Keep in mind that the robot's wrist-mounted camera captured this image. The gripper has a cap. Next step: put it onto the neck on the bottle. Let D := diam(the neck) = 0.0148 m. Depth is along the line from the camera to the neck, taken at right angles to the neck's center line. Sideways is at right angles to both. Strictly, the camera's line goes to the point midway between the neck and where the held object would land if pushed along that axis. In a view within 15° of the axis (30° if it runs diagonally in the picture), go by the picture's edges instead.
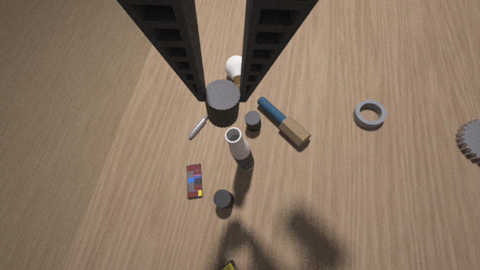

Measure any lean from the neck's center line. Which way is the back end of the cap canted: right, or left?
It's canted right.

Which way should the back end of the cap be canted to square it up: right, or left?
It should be canted left.

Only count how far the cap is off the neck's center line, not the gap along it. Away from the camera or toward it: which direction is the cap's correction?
Away from the camera.

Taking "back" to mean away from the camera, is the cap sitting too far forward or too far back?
too far forward
